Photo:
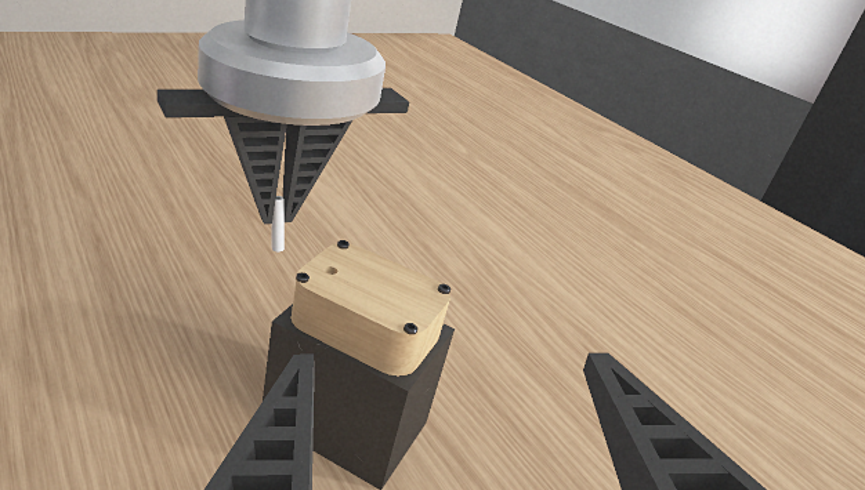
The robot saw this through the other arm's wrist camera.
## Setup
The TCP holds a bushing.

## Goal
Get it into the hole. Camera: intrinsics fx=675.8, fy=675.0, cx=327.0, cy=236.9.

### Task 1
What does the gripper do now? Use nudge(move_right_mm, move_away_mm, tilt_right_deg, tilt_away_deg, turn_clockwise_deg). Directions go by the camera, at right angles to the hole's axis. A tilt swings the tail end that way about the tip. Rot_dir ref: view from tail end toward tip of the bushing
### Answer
nudge(28.1, -10.1, 7, -6, 0)
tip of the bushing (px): (278, 248)
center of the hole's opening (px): (330, 270)
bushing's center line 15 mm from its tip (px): (277, 222)
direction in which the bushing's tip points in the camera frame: [-0.02, 0.90, 0.43]
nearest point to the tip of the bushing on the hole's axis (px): (331, 267)
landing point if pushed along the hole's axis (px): (277, 251)
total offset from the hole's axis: 29.8 mm
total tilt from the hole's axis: 9.0°
